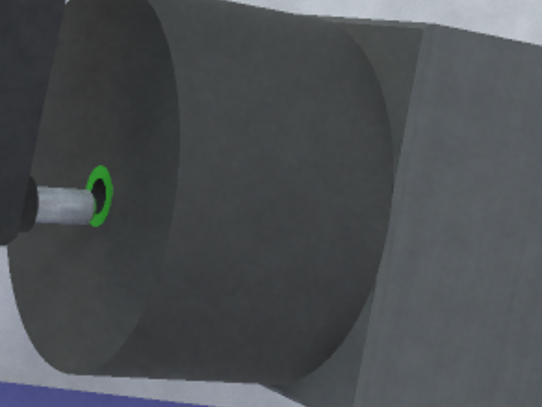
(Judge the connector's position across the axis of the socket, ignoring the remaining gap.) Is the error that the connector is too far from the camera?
No
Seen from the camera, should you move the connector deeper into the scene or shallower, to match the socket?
Deeper
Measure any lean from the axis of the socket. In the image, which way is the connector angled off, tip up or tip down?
Tip up
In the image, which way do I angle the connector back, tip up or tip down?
Tip down
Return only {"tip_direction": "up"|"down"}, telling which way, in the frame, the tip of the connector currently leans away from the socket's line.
{"tip_direction": "up"}
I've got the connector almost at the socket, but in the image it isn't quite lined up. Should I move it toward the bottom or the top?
top
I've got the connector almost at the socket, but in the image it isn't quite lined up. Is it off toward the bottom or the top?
bottom
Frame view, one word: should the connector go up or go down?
up
